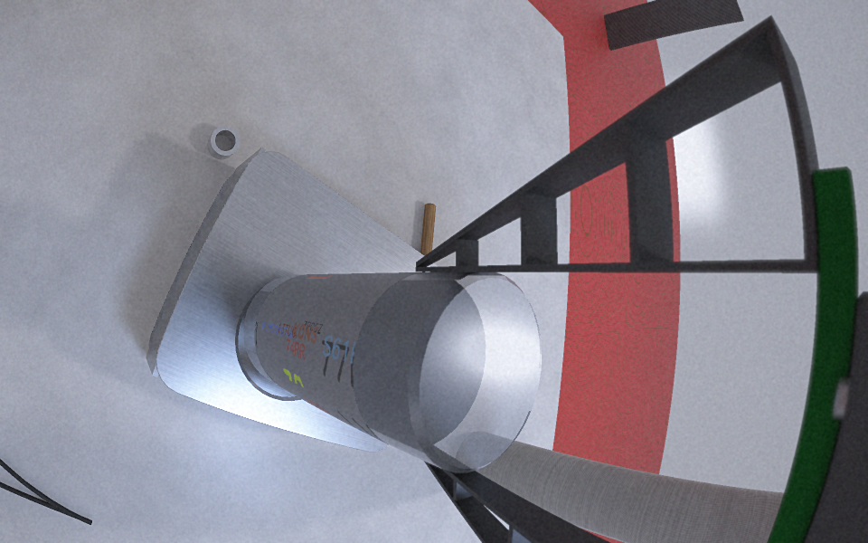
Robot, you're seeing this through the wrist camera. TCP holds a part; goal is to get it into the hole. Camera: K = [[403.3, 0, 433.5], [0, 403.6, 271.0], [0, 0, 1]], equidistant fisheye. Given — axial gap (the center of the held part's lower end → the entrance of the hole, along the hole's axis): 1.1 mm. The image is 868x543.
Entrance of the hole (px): [294, 340]
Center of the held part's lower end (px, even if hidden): [294, 330]
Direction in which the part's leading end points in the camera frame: [-0.70, 0.01, 0.72]
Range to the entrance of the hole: 23.6 cm
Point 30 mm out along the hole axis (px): [318, 347]
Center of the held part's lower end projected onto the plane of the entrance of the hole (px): [294, 330]
